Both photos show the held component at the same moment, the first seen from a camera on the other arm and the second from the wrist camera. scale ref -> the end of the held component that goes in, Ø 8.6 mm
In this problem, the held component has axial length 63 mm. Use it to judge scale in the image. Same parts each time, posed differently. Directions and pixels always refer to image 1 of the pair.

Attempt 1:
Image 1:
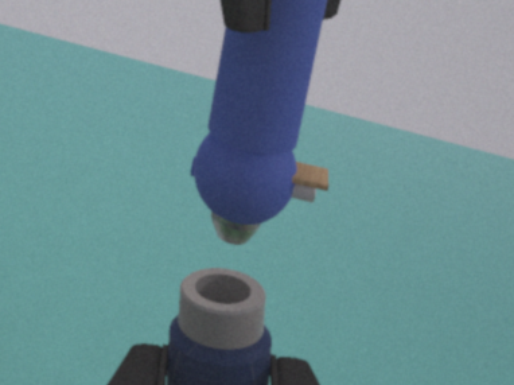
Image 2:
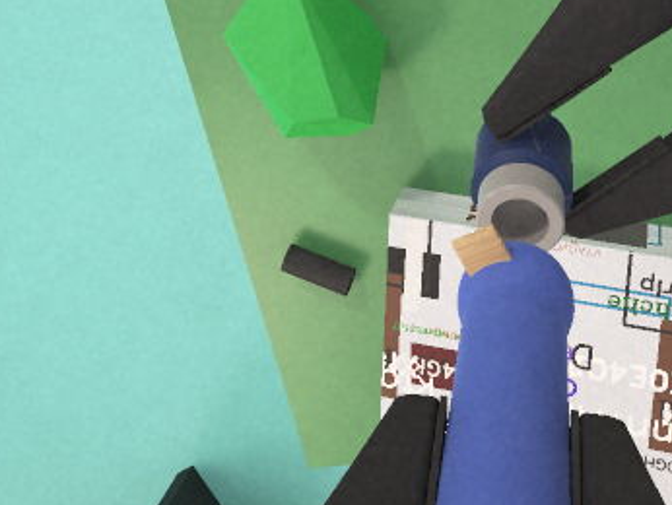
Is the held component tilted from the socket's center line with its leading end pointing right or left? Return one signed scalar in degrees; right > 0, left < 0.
-7

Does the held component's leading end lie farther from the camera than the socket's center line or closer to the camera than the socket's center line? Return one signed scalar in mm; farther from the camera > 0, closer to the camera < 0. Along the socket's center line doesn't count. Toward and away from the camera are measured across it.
-0.8

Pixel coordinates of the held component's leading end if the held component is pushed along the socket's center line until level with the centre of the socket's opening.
[229, 291]

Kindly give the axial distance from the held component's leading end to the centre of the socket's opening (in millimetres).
10.2 mm

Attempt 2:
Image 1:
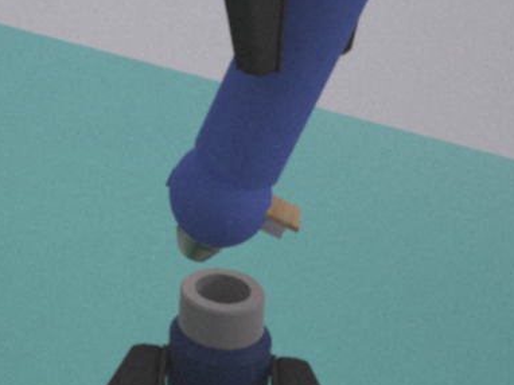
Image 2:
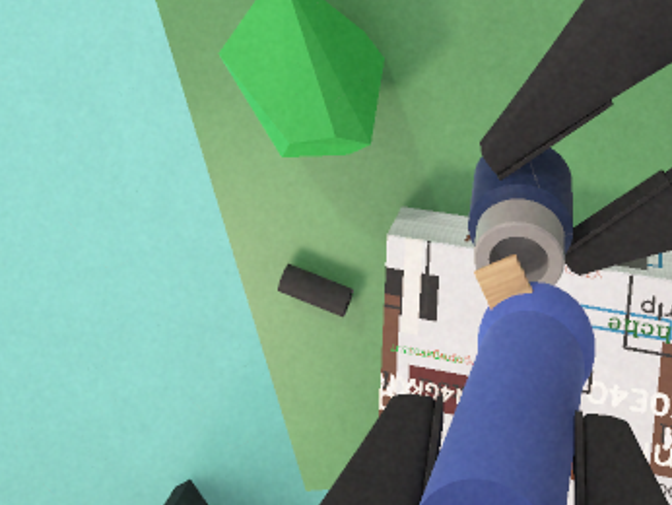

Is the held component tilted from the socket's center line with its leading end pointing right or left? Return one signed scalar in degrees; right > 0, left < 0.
-20

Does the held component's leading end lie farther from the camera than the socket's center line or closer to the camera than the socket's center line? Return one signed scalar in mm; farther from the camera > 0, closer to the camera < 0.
-1.4

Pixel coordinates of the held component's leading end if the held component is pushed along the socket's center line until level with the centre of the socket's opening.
[190, 289]

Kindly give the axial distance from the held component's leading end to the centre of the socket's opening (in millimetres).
7.0 mm

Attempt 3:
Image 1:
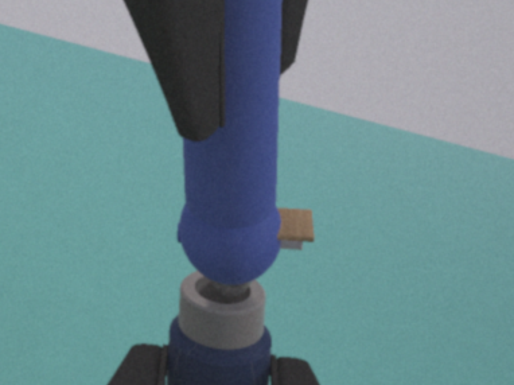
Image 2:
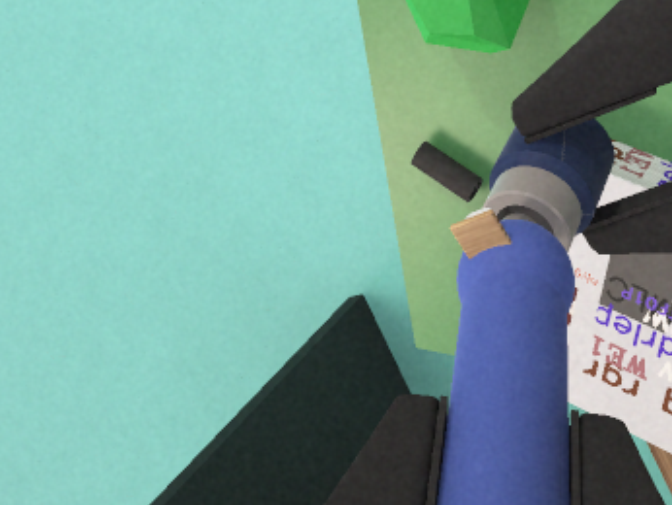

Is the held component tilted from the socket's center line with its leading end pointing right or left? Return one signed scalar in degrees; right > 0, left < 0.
3

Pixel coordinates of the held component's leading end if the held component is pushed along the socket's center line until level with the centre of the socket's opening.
[230, 289]

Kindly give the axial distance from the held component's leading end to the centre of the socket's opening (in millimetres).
1.0 mm

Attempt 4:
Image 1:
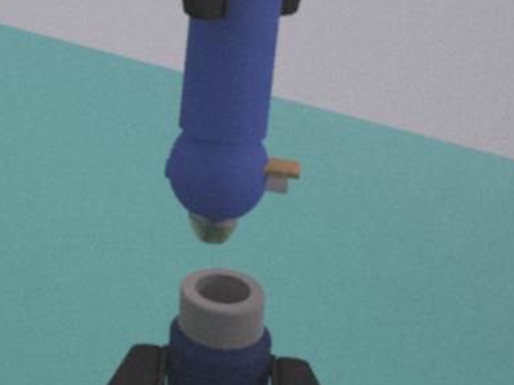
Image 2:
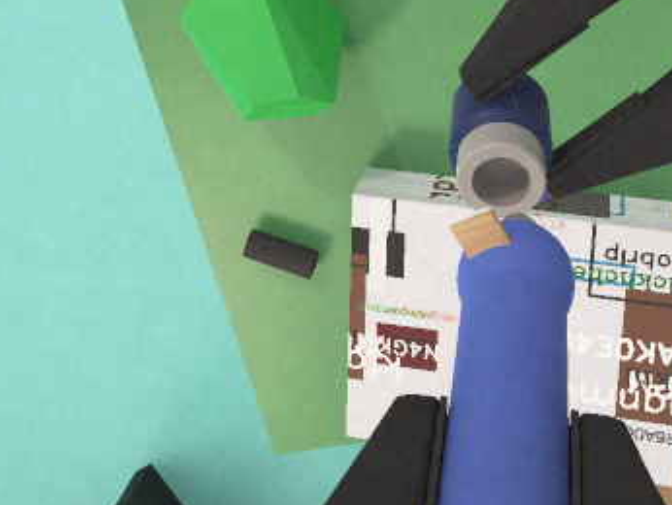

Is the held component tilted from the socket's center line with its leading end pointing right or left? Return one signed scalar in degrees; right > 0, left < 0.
-2

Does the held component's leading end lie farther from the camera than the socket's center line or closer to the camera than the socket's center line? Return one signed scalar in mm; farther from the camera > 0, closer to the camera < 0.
-1.5

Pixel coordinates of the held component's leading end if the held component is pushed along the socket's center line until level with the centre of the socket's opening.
[208, 291]

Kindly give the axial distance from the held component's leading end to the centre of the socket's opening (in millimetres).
9.9 mm

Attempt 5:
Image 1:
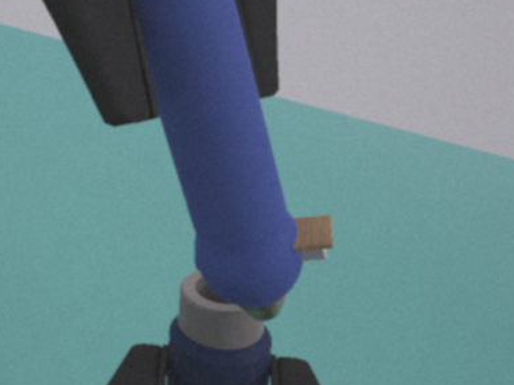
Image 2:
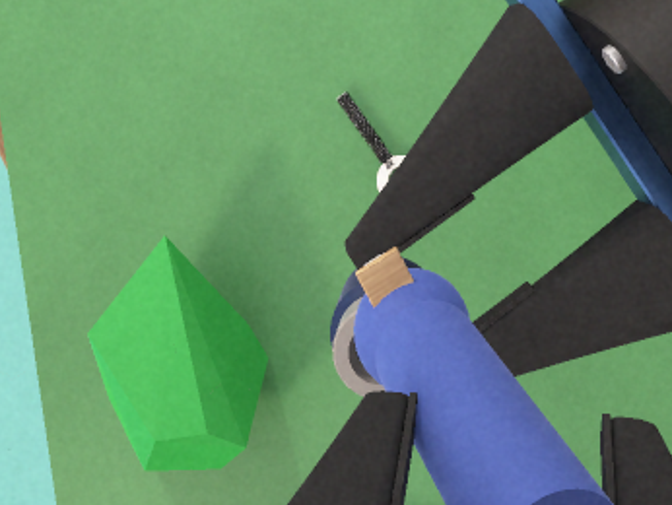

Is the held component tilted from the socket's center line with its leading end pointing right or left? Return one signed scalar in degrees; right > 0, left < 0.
16

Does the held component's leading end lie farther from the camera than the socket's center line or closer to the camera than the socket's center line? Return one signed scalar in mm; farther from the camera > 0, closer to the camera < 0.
-6.4

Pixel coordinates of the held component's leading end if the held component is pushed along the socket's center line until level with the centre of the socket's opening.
[264, 314]

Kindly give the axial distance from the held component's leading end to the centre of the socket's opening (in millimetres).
1.2 mm

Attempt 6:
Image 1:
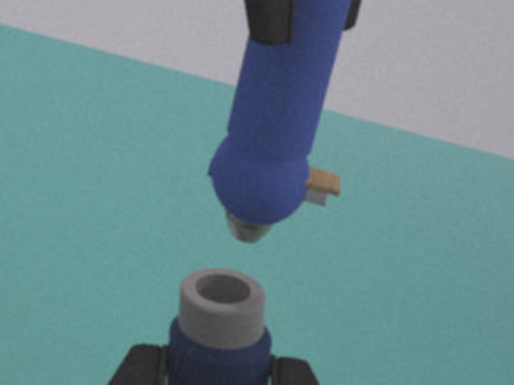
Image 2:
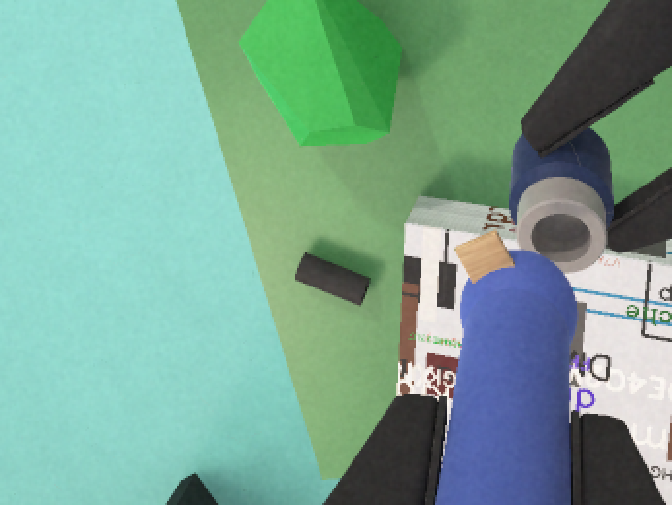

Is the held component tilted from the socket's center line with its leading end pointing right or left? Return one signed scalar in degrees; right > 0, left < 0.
-9

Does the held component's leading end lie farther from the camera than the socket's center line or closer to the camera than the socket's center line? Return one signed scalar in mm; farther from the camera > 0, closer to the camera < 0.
5.3

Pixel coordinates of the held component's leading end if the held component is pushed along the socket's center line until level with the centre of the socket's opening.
[242, 275]

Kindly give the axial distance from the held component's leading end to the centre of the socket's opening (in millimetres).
7.8 mm
